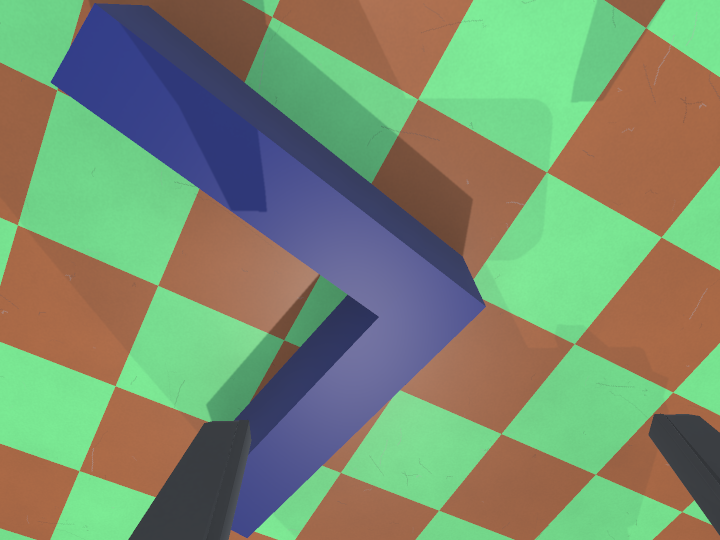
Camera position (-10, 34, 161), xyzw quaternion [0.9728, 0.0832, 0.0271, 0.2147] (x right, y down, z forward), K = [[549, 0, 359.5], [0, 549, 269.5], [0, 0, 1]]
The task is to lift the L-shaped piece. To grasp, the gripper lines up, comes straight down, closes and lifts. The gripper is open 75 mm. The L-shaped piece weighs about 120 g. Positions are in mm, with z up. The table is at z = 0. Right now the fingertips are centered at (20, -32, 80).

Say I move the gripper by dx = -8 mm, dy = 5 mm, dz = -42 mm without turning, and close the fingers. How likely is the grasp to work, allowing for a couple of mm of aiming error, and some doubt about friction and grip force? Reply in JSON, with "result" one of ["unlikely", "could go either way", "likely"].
{"result": "unlikely"}

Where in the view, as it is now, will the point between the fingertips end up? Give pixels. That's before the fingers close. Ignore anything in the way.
(396, 294)

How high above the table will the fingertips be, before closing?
38 mm
